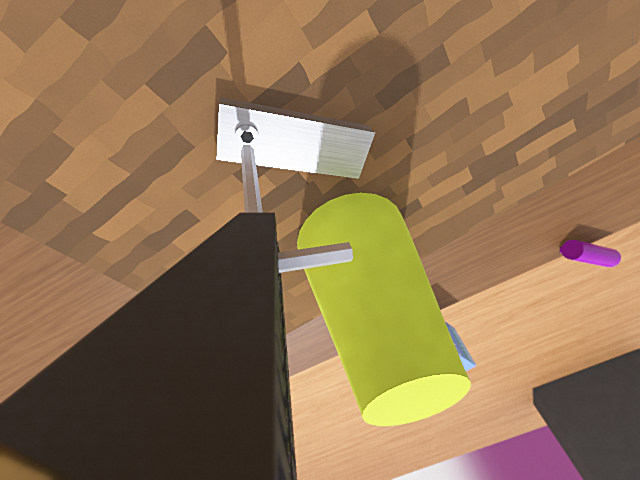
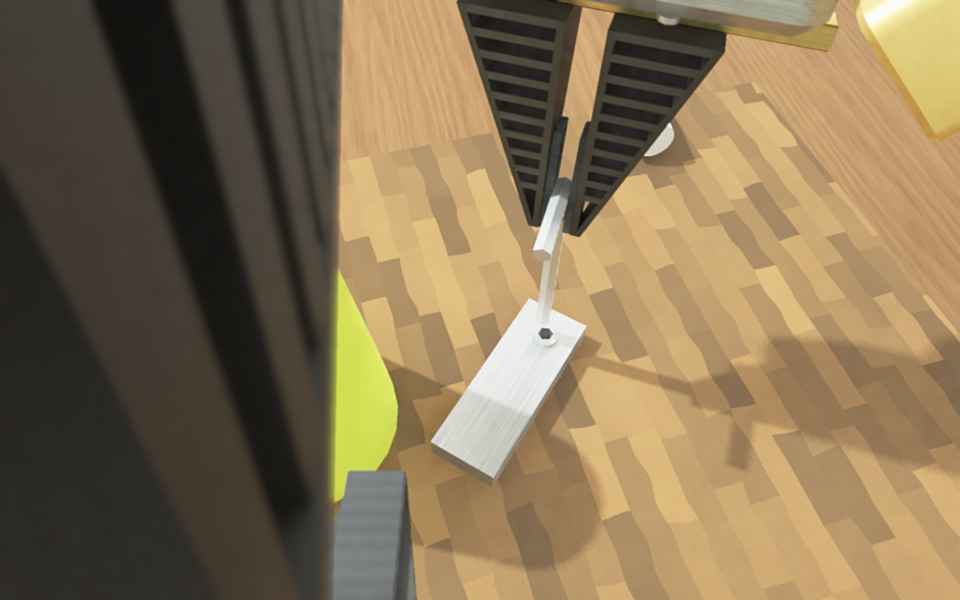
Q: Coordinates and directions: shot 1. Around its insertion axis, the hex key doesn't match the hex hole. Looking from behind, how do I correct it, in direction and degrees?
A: Clockwise by 14°

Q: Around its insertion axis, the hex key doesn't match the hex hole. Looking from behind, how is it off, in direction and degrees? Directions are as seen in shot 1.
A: Counter-clockwise by 14°

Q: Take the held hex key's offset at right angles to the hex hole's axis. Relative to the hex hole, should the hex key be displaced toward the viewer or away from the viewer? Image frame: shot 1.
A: Toward the viewer

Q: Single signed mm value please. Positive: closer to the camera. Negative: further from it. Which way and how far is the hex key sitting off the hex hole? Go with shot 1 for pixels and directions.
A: -2.0

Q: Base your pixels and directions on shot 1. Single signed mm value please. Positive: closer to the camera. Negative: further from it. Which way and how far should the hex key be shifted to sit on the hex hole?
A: 2.0

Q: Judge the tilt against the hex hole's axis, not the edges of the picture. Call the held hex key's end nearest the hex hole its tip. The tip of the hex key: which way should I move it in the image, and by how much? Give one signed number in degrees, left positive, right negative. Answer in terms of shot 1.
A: -2°
